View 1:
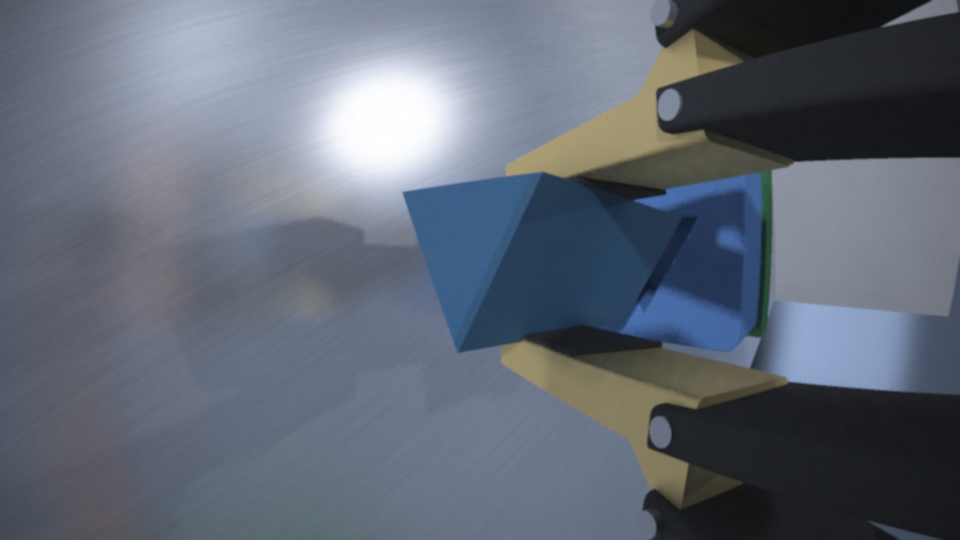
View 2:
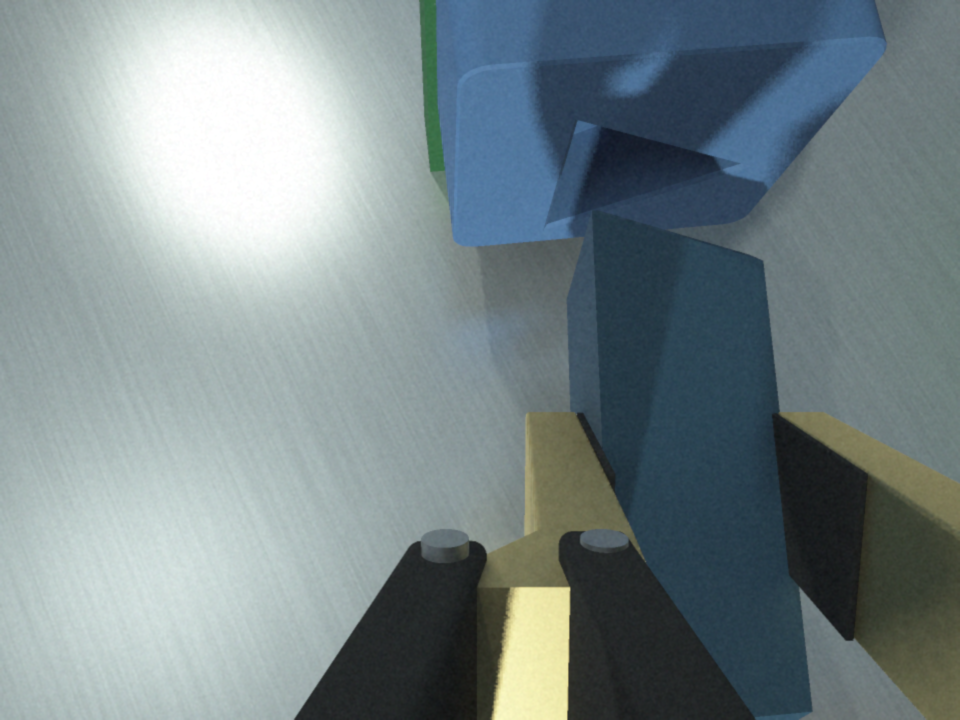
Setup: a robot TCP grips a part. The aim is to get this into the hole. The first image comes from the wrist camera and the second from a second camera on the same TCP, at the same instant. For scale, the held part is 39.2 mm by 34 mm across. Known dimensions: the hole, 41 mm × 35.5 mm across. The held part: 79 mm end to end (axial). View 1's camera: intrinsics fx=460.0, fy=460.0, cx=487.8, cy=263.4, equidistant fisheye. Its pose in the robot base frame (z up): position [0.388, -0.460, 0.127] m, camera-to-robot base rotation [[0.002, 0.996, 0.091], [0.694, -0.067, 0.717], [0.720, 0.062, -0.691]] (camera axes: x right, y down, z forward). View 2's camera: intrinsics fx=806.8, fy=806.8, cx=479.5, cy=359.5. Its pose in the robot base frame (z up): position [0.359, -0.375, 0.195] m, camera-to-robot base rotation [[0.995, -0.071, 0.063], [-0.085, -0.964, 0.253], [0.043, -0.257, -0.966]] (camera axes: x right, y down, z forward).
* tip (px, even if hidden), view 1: (627, 253)
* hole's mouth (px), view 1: (643, 249)
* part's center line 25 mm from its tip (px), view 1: (591, 250)
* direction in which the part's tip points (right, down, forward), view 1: [0.67, 0.02, 0.74]
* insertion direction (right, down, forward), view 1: [0.69, -0.10, 0.71]
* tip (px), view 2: (639, 254)
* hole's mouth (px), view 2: (622, 177)
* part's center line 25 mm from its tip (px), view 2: (647, 386)
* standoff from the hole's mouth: 16 mm
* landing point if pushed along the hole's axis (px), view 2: (624, 173)
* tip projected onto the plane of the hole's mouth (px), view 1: (647, 249)

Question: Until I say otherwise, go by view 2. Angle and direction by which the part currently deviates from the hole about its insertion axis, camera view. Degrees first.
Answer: 2° counterclockwise

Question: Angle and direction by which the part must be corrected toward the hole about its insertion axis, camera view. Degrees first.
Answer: 2° clockwise

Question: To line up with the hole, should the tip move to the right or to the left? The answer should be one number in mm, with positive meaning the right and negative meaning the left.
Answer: -1

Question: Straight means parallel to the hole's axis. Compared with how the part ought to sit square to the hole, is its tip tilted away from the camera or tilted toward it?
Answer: Away from the camera

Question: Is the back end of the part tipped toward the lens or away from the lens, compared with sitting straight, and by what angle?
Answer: Toward the lens, 4°

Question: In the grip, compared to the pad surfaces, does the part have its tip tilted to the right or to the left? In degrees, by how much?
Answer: 0°

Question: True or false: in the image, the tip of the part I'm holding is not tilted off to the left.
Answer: True

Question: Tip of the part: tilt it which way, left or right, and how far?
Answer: 6° to the left

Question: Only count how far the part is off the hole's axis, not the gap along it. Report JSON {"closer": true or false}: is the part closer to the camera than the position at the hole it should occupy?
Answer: {"closer": true}
